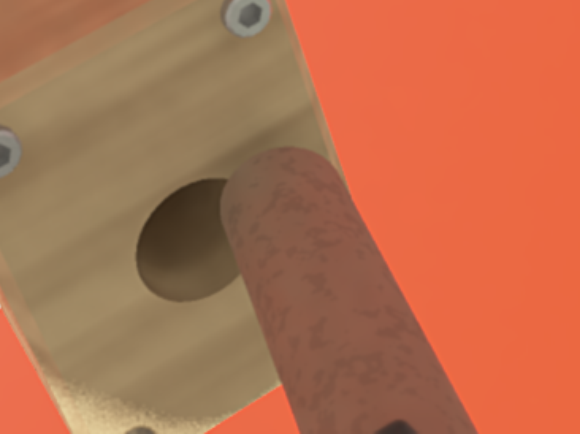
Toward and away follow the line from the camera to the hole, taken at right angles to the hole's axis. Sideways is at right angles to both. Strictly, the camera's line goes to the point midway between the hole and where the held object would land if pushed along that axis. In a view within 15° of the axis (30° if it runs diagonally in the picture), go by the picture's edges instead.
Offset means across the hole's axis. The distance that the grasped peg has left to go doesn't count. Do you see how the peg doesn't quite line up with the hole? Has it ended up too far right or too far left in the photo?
It's ended up too far right.

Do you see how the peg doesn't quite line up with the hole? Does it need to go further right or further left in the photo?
It needs to go further left.

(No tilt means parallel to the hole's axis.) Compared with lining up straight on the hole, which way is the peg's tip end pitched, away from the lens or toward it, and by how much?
Away from the lens, 10°

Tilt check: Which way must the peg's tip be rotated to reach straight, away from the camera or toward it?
The tip must be rotated 10° toward the camera.

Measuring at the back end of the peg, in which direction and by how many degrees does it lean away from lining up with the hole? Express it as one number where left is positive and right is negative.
+12°
